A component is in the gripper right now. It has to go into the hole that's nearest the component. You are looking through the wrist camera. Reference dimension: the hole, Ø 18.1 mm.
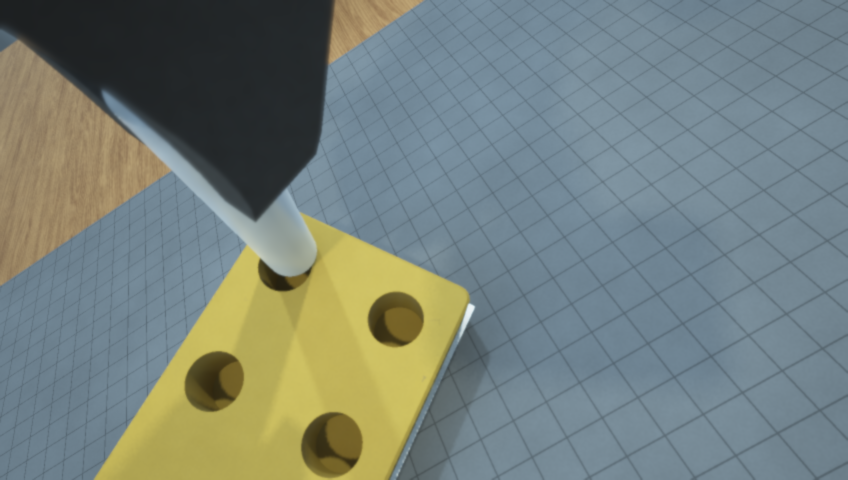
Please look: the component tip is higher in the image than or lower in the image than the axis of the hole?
Higher

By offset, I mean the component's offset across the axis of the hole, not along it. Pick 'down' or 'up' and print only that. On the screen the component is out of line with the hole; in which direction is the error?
up

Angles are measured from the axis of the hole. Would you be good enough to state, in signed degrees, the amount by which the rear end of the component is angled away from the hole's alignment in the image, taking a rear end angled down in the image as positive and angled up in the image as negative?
+5°

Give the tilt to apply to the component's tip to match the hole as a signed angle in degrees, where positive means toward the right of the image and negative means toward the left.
+3°

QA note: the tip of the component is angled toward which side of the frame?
Left

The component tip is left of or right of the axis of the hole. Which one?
Right

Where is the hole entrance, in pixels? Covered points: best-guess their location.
(285, 265)

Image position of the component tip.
(291, 251)

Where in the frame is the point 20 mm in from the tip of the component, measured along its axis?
(278, 233)

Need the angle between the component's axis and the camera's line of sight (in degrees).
19

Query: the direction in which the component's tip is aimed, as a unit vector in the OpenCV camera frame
[-0.06, 0.28, 0.96]

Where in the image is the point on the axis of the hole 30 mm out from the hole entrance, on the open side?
(257, 231)

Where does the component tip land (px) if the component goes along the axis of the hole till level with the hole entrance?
(293, 254)
